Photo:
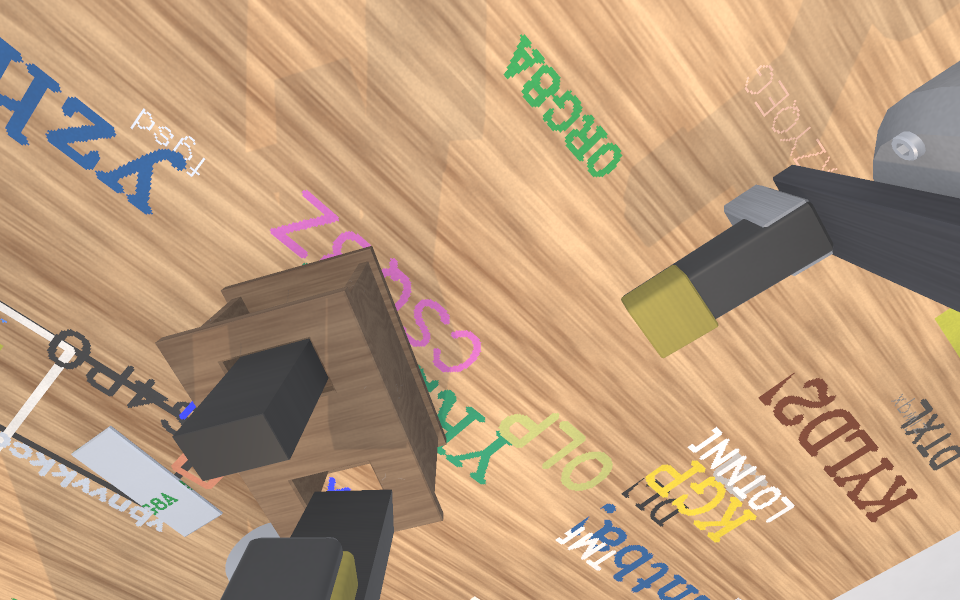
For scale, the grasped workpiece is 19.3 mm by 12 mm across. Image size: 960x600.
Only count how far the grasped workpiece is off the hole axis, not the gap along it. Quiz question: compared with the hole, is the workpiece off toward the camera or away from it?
Toward it
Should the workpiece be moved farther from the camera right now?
Yes
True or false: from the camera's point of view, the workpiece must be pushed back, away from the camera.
True
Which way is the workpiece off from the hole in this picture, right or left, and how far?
Right, 5.2 mm
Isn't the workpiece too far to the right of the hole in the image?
Yes
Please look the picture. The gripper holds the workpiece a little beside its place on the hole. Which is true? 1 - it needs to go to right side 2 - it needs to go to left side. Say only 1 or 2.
2
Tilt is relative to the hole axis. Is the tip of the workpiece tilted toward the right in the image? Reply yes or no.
yes
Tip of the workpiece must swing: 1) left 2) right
1
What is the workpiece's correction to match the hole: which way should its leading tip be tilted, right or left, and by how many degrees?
Left, 4 degrees
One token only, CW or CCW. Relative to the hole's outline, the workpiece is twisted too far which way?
CW
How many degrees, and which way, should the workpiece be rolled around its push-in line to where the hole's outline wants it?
16° counterclockwise.
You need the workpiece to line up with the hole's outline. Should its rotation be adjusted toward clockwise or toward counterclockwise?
It should be adjusted toward counterclockwise.
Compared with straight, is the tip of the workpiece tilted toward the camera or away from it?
The tip is tilted 13° away from the camera.
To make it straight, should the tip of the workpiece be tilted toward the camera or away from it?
The tip should be tilted 13° toward the camera.
